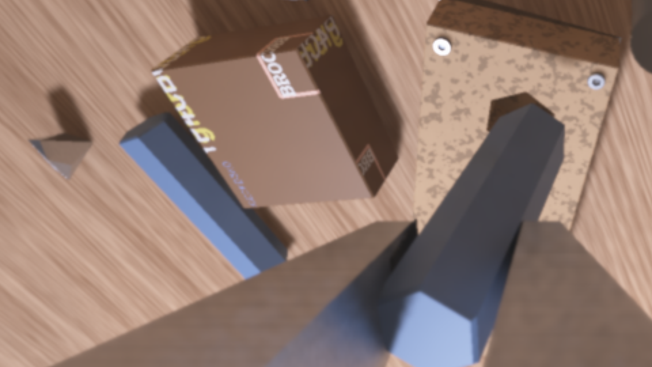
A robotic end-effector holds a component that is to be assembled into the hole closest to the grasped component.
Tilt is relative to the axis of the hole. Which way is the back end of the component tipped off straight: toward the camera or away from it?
The back end is tipped toward the camera.
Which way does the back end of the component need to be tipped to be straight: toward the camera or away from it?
The back end needs to be tipped away from the camera.
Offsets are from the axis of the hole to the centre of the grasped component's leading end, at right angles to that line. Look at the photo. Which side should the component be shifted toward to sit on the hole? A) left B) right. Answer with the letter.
A
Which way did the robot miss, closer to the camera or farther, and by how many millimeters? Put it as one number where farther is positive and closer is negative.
-13 mm
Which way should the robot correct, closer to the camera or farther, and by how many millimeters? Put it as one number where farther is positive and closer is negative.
+13 mm
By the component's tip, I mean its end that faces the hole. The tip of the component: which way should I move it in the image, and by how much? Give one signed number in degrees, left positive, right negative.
8°
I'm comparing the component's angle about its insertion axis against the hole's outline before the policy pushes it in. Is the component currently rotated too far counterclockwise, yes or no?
Yes.
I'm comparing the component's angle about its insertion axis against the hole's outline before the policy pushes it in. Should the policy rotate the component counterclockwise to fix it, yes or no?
No.
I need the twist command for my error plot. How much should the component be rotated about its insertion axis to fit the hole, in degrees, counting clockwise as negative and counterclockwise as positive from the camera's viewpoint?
-11°
